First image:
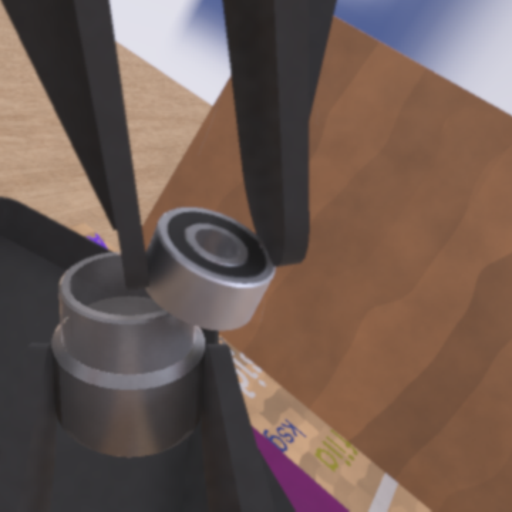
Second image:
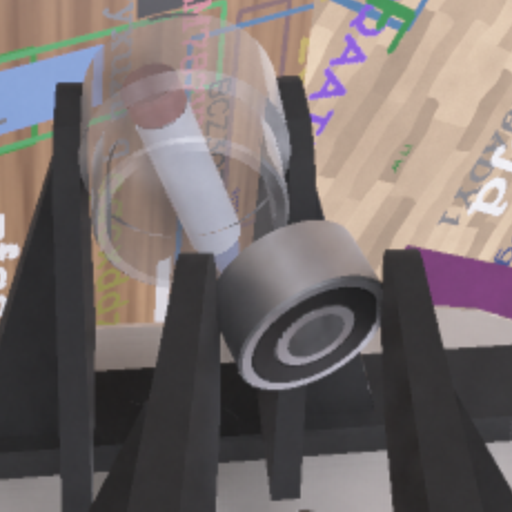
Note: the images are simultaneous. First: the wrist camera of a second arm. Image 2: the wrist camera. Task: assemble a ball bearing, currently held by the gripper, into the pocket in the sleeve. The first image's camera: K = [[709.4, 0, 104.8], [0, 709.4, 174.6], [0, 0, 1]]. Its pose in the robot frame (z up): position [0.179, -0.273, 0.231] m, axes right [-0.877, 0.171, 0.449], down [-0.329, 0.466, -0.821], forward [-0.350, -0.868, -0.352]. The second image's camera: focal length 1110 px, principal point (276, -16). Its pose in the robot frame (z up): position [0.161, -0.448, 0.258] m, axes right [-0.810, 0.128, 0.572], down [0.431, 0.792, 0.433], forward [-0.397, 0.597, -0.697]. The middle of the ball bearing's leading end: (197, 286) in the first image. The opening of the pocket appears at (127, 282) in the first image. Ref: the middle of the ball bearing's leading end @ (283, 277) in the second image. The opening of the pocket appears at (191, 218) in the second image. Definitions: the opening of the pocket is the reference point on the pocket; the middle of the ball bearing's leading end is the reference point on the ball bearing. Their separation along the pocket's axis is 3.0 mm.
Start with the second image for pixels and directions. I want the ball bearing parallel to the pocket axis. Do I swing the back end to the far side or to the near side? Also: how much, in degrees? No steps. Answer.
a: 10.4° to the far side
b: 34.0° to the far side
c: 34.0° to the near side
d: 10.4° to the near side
d
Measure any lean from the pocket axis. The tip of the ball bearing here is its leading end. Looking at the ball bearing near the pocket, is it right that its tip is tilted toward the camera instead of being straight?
Yes
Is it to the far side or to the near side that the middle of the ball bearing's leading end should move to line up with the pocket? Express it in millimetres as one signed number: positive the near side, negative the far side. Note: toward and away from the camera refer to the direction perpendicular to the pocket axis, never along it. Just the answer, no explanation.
7
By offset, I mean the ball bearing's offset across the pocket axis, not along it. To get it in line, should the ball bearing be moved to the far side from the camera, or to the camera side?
To the camera side, 7 mm.
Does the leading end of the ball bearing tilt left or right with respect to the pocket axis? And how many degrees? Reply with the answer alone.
16.5° left
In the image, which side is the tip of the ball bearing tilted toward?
Left
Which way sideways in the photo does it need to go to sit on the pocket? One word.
left
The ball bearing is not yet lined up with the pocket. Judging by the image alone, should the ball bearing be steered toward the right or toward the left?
Toward the left
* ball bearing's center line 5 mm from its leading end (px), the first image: (209, 259)
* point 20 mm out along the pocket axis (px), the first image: (127, 159)
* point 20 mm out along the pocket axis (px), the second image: (205, 367)
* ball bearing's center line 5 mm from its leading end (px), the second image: (304, 313)
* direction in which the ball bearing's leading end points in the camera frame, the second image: [-0.41, -0.57, 0.71]
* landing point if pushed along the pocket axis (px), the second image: (280, 257)
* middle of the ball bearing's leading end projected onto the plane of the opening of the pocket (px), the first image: (196, 304)
